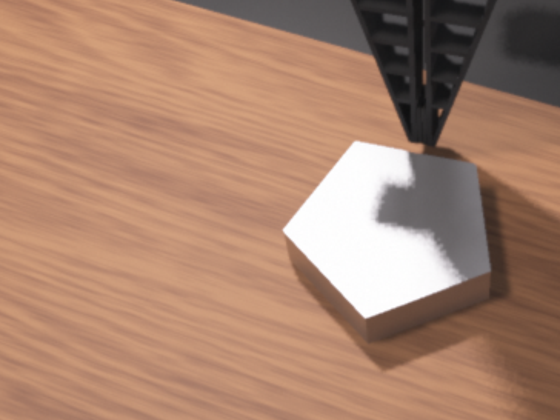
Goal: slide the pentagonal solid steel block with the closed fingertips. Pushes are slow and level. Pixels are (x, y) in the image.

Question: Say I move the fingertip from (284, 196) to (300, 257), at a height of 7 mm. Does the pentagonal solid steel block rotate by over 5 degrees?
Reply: Yes
